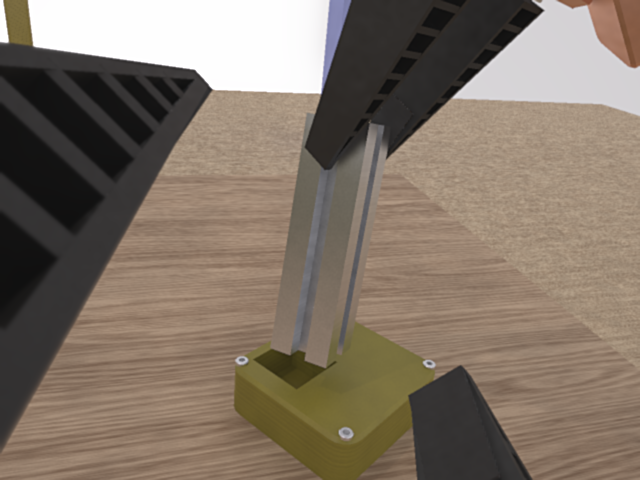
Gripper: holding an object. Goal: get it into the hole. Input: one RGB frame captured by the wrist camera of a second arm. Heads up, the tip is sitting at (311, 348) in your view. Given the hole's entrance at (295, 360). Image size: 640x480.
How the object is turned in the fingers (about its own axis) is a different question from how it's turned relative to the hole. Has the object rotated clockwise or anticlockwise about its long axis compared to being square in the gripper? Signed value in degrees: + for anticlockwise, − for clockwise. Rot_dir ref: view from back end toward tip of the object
+14

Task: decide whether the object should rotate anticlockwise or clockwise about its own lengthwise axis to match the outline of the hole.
clockwise

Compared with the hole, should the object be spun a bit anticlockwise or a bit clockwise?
clockwise

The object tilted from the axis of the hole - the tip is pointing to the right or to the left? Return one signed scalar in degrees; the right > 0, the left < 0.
-4

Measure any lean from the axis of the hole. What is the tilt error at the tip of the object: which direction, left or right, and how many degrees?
Left, 4°

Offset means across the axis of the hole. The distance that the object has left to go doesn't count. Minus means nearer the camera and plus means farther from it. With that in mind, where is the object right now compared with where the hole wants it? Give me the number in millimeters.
-7 mm

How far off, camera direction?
7 mm too close to the camera.

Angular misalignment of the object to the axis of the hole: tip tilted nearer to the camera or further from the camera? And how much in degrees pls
13 degrees nearer

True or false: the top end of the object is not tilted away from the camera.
False

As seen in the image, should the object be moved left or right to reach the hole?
Left

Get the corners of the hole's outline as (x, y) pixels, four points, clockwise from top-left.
(252, 359), (294, 335), (337, 362), (296, 389)

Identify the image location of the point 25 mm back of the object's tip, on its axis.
(319, 301)

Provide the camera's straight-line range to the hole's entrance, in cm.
29.5 cm

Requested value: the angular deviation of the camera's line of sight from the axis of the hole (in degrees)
52

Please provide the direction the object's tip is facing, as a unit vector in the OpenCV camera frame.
[-0.16, 0.96, 0.21]

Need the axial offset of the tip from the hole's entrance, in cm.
1.4

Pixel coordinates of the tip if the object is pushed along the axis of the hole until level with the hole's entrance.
(308, 370)

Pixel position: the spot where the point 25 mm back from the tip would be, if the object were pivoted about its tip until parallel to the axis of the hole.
(315, 305)
